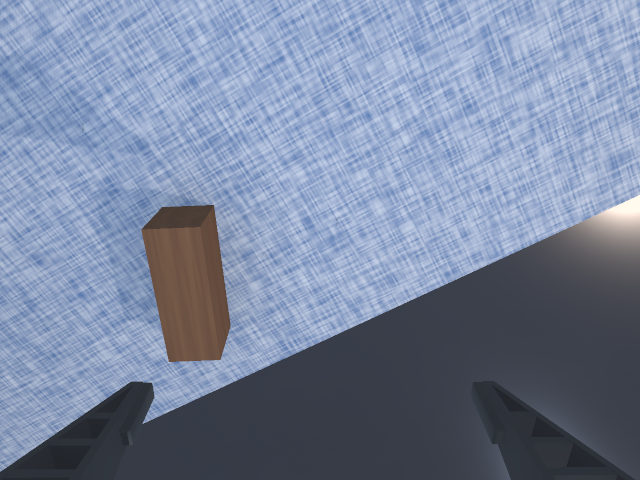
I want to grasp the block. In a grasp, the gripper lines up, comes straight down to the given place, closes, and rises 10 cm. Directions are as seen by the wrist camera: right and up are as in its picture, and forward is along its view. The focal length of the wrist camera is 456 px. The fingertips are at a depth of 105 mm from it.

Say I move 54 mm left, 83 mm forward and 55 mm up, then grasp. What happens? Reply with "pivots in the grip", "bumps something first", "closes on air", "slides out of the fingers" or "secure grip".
closes on air

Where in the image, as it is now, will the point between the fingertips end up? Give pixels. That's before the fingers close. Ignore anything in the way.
(185, 189)
